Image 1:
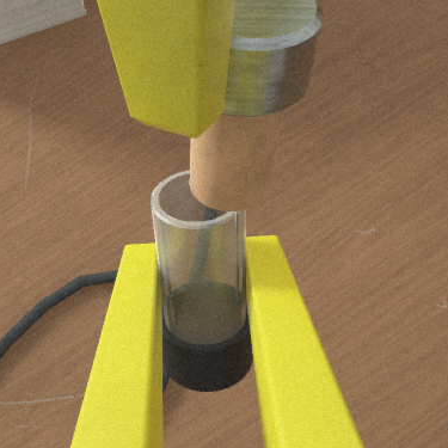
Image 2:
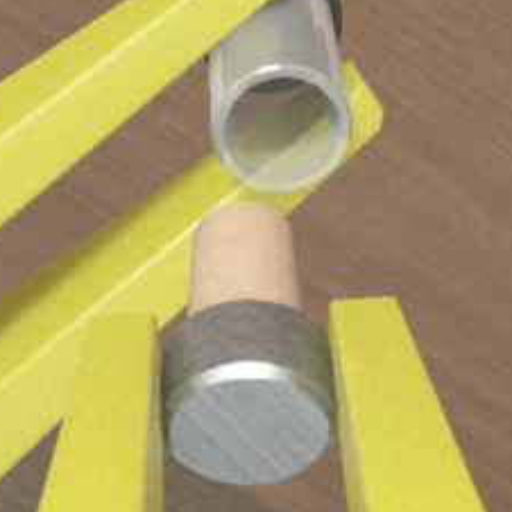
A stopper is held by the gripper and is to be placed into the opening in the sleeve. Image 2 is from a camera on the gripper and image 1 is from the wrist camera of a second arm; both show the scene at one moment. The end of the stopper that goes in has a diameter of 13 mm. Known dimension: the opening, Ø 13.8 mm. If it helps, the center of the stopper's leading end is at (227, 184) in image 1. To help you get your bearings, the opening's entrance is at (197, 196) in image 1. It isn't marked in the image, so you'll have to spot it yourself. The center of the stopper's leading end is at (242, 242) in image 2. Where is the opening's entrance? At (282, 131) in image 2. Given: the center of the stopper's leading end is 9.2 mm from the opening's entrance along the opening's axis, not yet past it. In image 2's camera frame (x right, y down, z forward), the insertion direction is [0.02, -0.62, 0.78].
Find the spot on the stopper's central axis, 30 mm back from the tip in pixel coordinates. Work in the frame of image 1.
(250, 3)
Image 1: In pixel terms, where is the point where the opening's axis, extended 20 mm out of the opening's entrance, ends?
(191, 93)
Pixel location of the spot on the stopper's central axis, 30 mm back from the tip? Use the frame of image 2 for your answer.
(248, 431)
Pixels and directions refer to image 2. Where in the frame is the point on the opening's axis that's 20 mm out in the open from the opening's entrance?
(292, 219)
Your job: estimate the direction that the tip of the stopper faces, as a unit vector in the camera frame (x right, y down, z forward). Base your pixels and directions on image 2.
[0.03, -0.73, 0.69]
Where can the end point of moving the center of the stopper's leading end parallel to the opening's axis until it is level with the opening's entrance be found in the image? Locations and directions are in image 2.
(240, 202)
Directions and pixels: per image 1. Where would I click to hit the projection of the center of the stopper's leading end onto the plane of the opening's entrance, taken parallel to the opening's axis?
(228, 229)
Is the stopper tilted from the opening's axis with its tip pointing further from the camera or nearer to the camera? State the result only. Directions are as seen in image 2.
nearer
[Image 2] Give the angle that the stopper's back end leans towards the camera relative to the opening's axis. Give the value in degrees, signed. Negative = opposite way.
-7.9
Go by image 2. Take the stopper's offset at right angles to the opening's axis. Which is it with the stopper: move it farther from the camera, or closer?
Move it closer to the camera, 8.9 mm.
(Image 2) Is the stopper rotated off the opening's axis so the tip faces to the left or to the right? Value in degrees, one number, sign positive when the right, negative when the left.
1.4
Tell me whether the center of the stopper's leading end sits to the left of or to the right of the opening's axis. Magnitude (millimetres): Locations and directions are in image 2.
left, 5.7 mm
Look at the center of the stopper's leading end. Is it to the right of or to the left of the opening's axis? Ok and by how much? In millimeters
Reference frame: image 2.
left, 5.7 mm
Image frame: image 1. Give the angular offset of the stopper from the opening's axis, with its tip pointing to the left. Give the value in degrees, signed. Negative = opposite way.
6.2
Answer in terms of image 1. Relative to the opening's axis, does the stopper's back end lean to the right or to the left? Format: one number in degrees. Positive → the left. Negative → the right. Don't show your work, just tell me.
-6.2
